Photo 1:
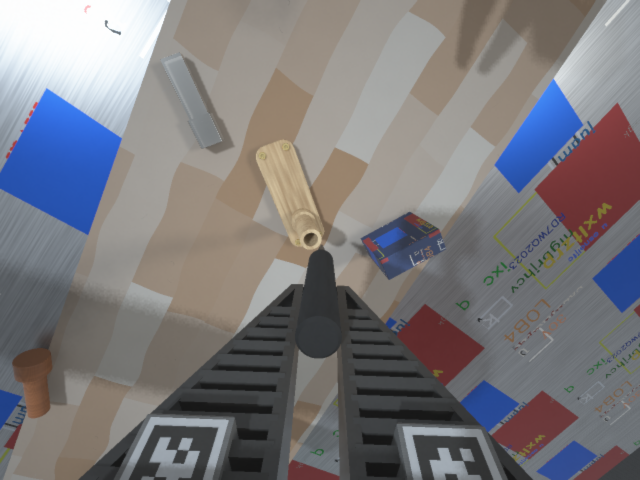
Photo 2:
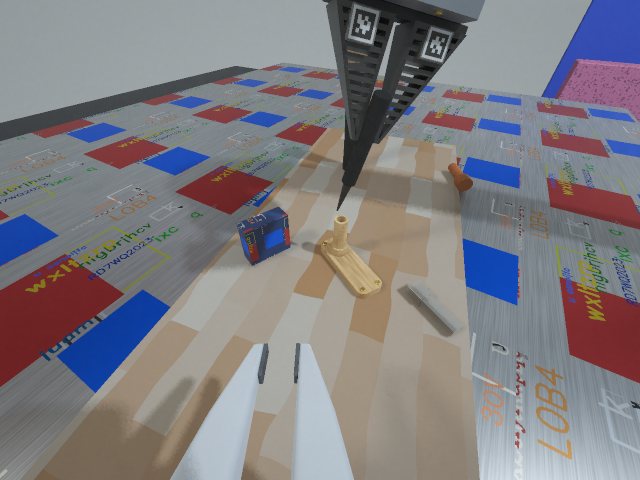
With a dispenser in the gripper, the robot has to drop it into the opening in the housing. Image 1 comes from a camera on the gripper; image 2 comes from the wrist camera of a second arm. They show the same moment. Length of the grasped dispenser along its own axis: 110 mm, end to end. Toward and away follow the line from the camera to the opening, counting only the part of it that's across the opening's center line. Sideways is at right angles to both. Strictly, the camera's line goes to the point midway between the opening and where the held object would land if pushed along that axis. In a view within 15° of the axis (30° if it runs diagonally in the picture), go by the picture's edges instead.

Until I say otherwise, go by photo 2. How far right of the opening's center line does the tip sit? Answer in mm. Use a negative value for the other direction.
-4.8
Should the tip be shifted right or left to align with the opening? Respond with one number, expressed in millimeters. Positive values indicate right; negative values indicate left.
4.8
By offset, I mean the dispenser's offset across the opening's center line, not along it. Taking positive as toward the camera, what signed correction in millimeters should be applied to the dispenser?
-1.3 mm
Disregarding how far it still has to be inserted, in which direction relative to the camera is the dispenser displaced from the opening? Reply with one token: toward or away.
toward
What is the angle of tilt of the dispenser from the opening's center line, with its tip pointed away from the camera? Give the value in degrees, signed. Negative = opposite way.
6
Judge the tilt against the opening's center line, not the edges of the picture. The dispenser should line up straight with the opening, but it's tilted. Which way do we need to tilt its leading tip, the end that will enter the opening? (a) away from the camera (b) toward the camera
b
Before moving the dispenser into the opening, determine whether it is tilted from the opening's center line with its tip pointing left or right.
Left
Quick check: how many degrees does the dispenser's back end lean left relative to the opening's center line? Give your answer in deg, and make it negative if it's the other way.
-13
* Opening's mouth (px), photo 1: [310, 239]
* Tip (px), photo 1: [321, 245]
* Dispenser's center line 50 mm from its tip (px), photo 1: [320, 270]
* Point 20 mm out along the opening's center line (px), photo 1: [315, 251]
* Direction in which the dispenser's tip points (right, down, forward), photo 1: [0.01, -0.21, 0.98]
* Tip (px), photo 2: [337, 210]
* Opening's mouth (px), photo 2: [341, 219]
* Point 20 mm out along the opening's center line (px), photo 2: [342, 202]
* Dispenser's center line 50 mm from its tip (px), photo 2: [354, 167]
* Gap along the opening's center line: 11.5 mm
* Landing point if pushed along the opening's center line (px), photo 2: [336, 219]
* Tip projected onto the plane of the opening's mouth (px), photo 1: [318, 239]
